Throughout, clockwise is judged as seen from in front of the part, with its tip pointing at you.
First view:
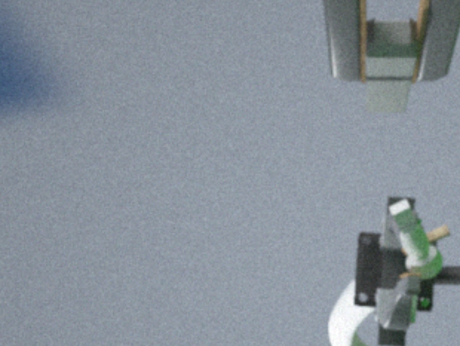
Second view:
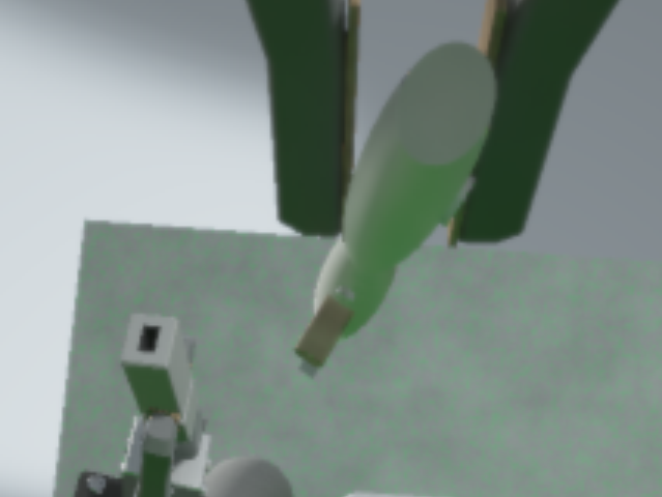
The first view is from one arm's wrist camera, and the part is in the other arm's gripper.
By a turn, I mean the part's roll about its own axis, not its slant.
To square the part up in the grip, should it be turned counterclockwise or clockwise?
Clockwise

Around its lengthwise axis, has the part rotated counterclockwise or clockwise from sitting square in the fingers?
Counterclockwise
